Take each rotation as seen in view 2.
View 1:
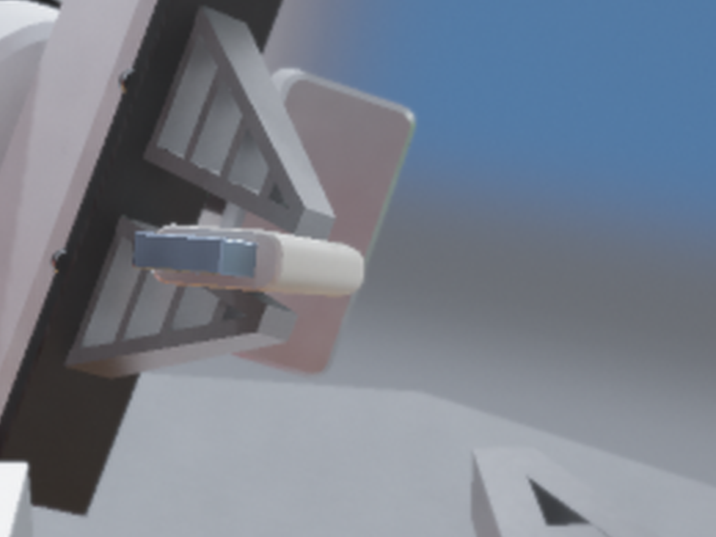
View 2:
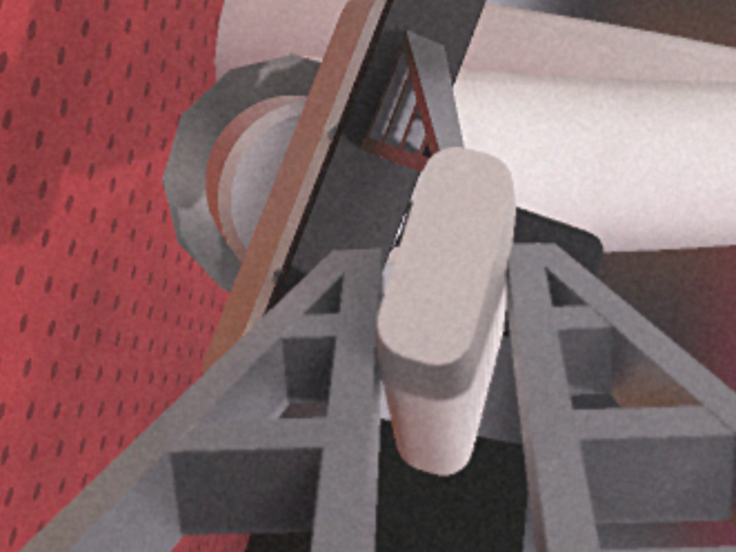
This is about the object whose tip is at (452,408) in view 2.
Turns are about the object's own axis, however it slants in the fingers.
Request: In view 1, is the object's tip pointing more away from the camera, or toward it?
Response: Toward
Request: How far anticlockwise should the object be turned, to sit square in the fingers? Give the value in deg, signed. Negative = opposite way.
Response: 18
